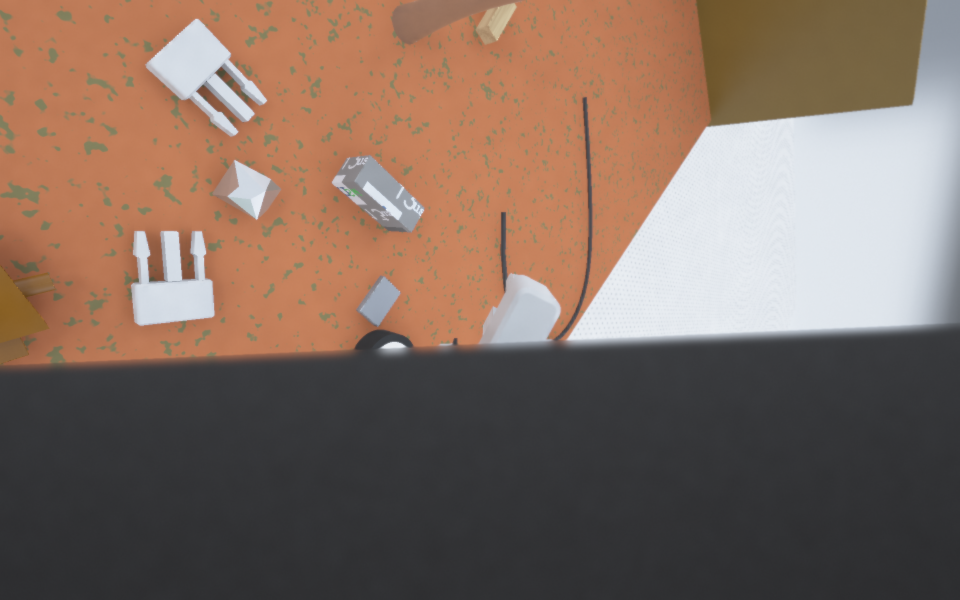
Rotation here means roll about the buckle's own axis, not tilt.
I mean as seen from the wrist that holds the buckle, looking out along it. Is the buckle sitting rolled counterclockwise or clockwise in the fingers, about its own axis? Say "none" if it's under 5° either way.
Clockwise

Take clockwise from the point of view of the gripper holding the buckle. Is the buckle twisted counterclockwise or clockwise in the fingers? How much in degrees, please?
30° clockwise

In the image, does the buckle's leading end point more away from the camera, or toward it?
Away

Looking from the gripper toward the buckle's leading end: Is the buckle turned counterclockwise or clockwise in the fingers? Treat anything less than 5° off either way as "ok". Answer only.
Clockwise
